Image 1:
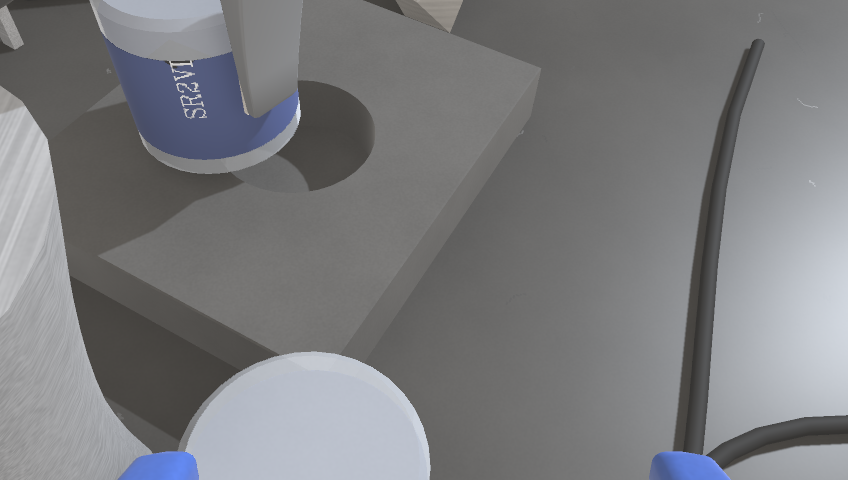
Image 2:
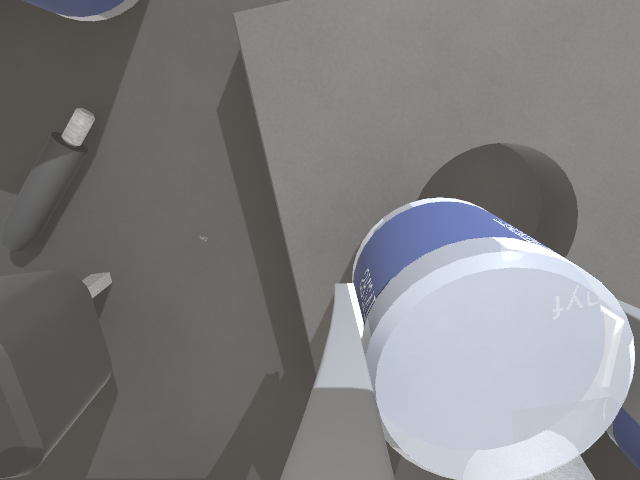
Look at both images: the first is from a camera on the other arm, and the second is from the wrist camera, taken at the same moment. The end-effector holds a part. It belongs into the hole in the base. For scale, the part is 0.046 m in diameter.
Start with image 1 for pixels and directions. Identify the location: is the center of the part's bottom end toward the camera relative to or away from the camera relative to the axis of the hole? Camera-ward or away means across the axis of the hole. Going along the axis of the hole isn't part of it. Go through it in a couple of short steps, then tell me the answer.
Image 1: leading end at x=222, y=121, hole at x=296, y=133
Image 2: leading end at x=432, y=276, hole at x=493, y=228
Let g be the gap along the axis, d the offset away from image 1's camera, and s the offset to the right in image 1
s ≈ -20.6 mm
In image 1 it looks 5.2 mm out along the axis: 0.72 g + 0.7 d + 0.04 s = 5.2
In image 2 it looks -5.4 mm out along the axis: 0.46 g - 0.89 d + 0.07 s = -5.4
Solving: g = 2.7 mm, d = 5.8 mm
So: Away
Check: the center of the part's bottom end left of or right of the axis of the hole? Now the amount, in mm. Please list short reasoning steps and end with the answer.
Leading end at x=222, y=121, hole at x=296, y=133
Gap along the axis ≈ 2.9 mm
Pushed straight in, it lands at x=223, y=128
Its miss has a component of 70.7 px left
Scale that way ≈ 3.43 px/mm
Offset = 70.7 / 3.43 = 20.6 mm
So: Left, 20.6 mm
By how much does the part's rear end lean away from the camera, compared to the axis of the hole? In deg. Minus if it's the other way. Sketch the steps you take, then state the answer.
If it were straight, the part would be seen about 47° from end-on
It's seen about 49° from end-on
Its rear end leans 49 - 47 = 2° away from the camera, so its leading end points toward the camera
So: +2
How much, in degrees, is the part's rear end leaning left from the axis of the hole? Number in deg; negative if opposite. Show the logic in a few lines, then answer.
Leading end at x=222, y=121
30 mm back along its center line: x=200, y=36
If it were straight, that would be at x=203, y=37
The difference has a component of 2.6 px left
At about 3.94 px/mm, that's 2.6 / 3.94 = 0.7 mm
Its rear end leans asin(0.7 / 30) = 1° that way, so its leading end points right
So: +1
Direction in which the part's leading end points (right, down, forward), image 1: [-0.02, 0.62, 0.78]
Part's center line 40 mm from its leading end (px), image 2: x=480, y=353
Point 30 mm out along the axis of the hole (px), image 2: x=550, y=264
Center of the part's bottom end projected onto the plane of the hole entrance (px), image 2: x=430, y=272
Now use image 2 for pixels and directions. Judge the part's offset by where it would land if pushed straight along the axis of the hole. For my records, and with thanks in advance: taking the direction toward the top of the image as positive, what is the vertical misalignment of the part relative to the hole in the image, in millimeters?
-13.3 mm
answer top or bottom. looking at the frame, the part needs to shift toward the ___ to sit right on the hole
top
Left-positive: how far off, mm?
16.8 mm
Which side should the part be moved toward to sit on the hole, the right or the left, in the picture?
right
